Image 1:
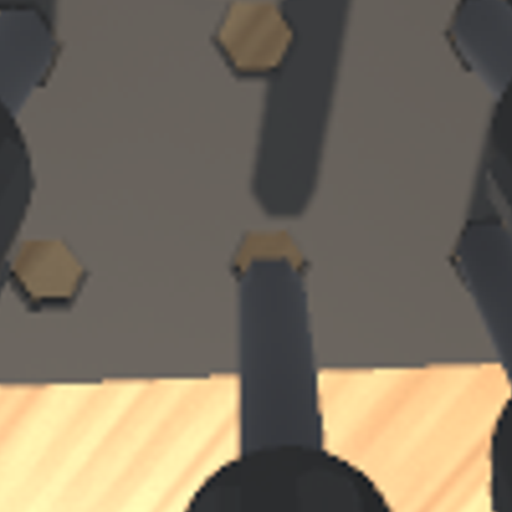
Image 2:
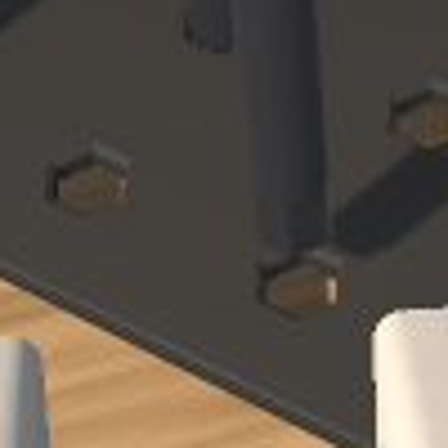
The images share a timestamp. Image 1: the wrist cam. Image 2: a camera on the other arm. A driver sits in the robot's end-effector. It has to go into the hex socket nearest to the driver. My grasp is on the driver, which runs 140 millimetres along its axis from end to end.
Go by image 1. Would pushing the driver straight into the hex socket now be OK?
Yes. It's lined up and straight, so slide it straight in.
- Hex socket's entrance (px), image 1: [269, 264]
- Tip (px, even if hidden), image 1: [271, 285]
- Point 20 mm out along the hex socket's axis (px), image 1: [272, 307]
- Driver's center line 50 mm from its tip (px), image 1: [280, 417]
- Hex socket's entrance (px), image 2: [300, 280]
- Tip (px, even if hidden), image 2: [294, 231]
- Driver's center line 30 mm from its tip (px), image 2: [277, 47]
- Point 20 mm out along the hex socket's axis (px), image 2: [289, 166]
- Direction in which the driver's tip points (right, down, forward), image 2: [0.01, 0.59, 0.80]
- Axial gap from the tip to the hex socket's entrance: 9.2 mm
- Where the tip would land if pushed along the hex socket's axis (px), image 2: [298, 282]
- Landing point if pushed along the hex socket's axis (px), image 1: [270, 266]

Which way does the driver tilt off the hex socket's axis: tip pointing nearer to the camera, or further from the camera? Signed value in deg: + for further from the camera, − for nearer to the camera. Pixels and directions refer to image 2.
0
